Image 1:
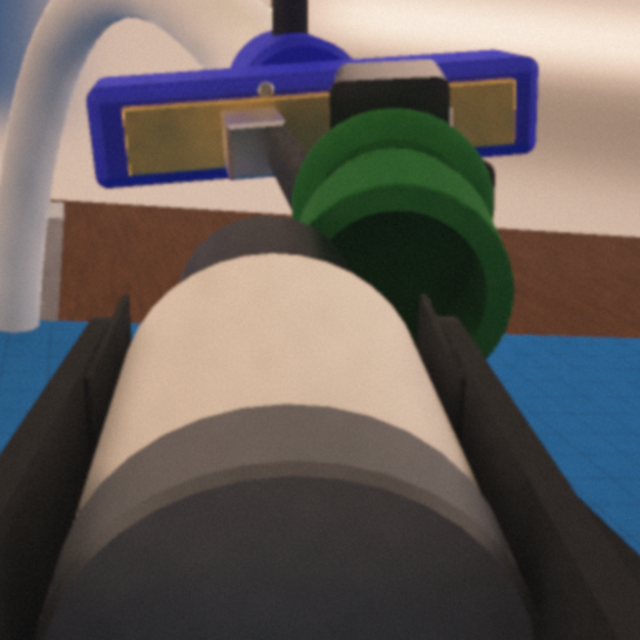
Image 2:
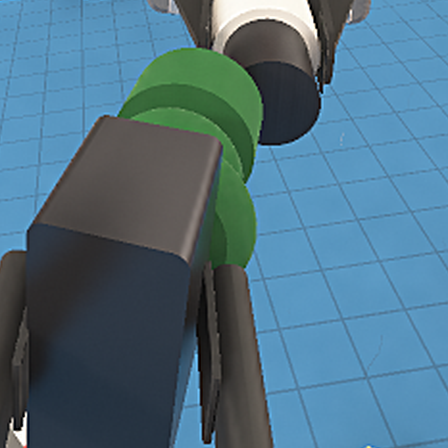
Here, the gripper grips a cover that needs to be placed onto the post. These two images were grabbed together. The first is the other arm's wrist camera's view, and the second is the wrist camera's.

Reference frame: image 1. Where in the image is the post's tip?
x=266, y=300
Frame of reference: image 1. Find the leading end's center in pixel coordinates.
x=396, y=295
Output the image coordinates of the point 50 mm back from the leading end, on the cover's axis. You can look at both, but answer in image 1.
x=391, y=201
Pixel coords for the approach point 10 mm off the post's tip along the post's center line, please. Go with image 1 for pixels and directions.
x=265, y=276
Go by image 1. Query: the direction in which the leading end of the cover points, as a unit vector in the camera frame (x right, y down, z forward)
[-0.11, 0.31, -0.94]
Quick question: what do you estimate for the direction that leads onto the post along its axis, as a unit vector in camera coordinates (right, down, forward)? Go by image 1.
[0.03, 0.30, -0.95]
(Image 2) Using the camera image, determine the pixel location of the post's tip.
x=271, y=104
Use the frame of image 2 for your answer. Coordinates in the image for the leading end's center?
x=197, y=106
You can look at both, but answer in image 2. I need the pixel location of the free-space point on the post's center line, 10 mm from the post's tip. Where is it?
x=274, y=125
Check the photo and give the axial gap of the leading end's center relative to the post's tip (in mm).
2.4 mm
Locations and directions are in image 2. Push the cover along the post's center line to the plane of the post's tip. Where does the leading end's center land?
x=197, y=101
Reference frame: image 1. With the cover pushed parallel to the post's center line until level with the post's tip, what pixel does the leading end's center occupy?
x=399, y=301
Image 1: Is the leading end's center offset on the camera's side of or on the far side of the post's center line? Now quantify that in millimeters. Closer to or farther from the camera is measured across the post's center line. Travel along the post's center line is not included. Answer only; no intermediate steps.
far side, 5.0 mm
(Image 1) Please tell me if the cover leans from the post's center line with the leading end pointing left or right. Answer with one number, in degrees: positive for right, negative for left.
-8.1
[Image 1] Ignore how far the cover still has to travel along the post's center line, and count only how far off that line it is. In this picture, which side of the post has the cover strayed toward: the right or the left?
It has strayed toward the right.
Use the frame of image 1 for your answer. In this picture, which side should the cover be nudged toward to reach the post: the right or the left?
It should be nudged toward the left.
